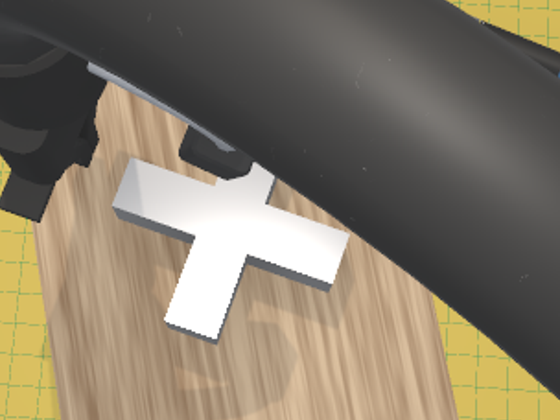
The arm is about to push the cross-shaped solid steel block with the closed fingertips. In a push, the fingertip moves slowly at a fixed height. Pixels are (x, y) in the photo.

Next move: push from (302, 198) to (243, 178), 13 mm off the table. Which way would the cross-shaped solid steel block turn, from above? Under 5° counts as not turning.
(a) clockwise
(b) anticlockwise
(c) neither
b
